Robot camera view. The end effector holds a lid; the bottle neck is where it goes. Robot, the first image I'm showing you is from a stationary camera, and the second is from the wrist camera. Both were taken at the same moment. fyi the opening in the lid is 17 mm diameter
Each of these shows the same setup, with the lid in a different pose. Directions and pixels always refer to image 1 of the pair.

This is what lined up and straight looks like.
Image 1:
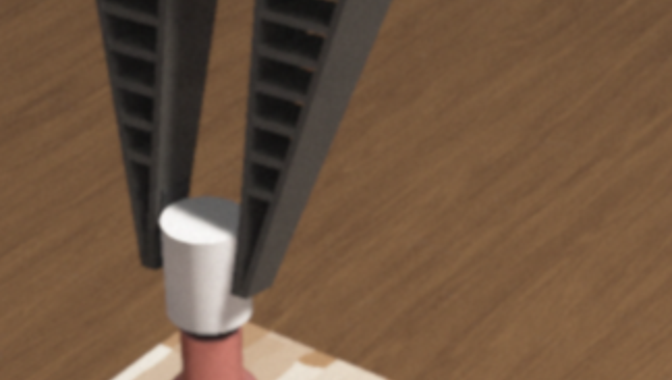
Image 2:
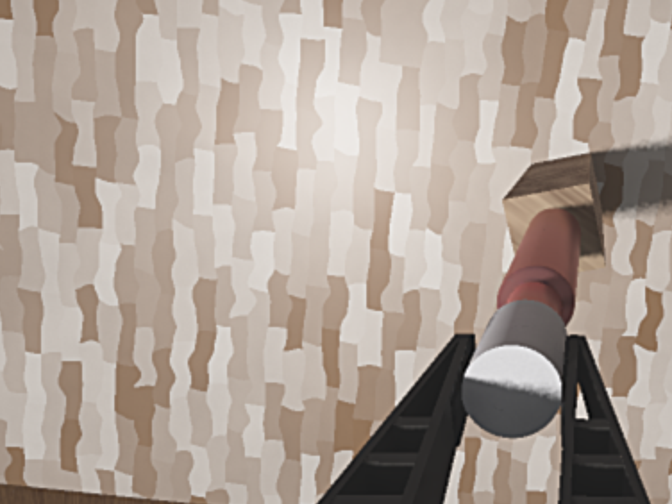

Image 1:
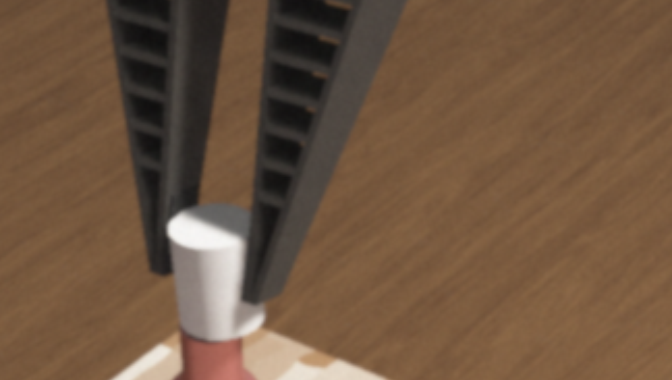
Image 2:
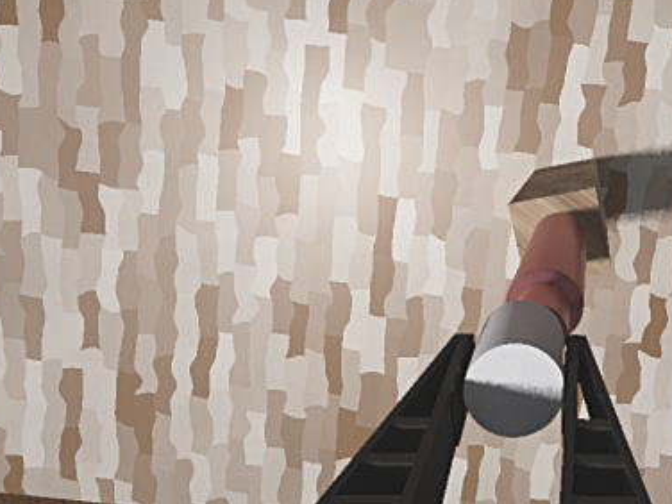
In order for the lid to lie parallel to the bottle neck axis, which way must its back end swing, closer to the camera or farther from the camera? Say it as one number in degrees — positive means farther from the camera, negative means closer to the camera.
-2
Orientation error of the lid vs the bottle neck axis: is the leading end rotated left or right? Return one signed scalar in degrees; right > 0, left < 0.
+3
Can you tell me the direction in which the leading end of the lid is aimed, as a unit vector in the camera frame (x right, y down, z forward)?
[0.01, 0.81, 0.59]
